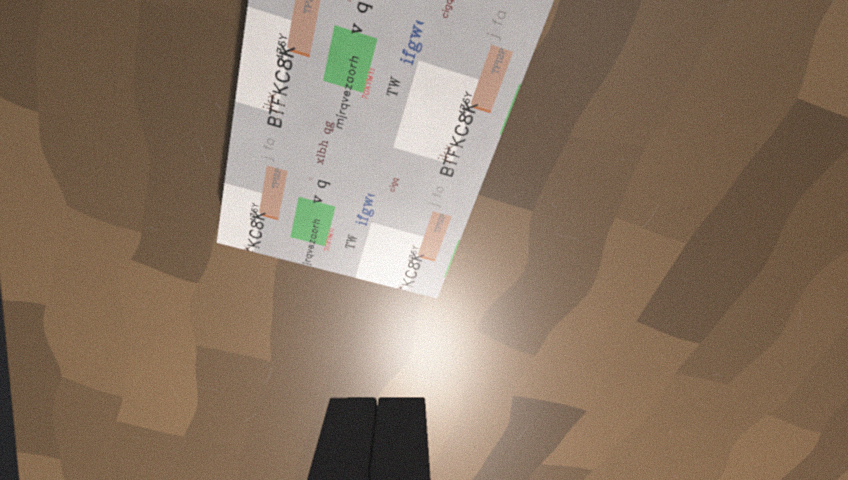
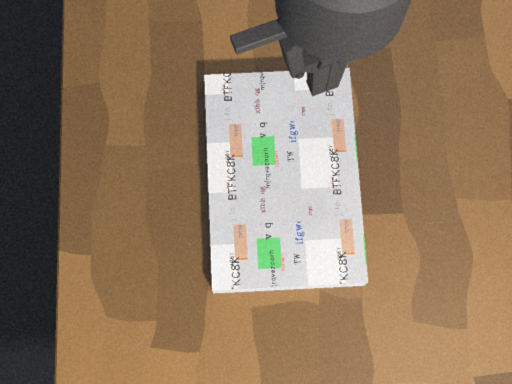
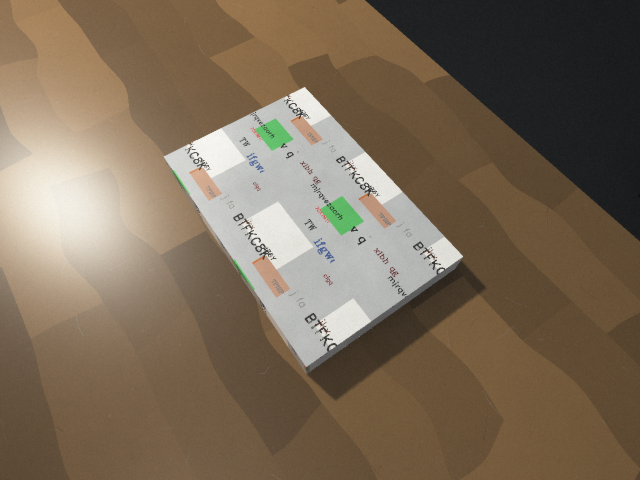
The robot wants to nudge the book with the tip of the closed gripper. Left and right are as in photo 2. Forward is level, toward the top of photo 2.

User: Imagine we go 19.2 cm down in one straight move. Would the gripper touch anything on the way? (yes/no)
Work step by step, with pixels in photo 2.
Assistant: Path of the gripper's tip: [322, 84] to [303, 172]
Height above the table: 20.0 cm to 0.9 cm
After 18.1 cm, a finger hits the book at [302, 162].
Answer: yes
